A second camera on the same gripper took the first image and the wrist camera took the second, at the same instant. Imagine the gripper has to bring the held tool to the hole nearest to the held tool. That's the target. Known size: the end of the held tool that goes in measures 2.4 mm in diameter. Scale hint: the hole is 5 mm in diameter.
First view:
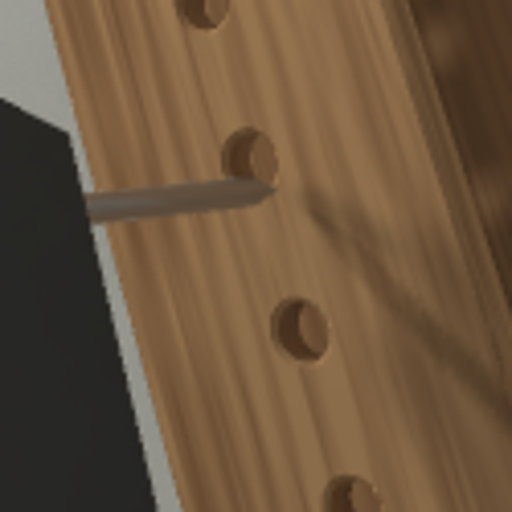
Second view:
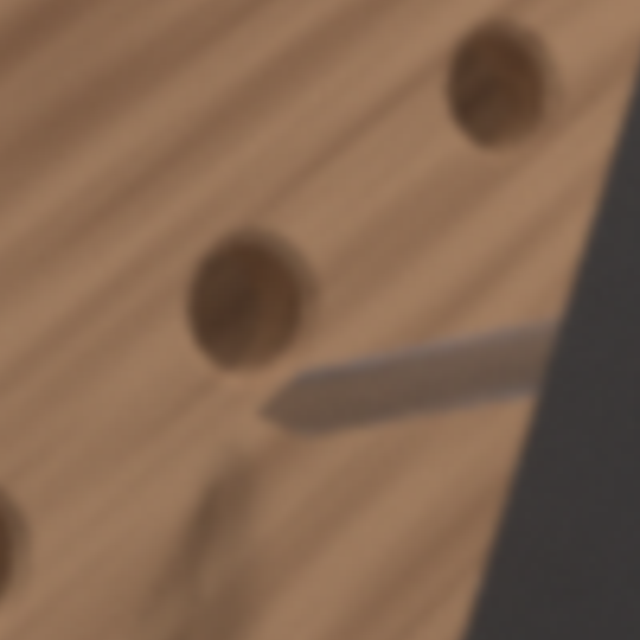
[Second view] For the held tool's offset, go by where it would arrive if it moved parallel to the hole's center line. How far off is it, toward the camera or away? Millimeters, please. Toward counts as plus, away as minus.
+0.9 mm
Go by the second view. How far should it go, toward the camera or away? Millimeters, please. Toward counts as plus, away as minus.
-0.9 mm
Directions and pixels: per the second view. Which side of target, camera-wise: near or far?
Near.
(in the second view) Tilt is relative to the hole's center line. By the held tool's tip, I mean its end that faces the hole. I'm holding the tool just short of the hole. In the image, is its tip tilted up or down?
Down
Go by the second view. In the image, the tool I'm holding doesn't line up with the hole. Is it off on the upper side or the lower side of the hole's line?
lower
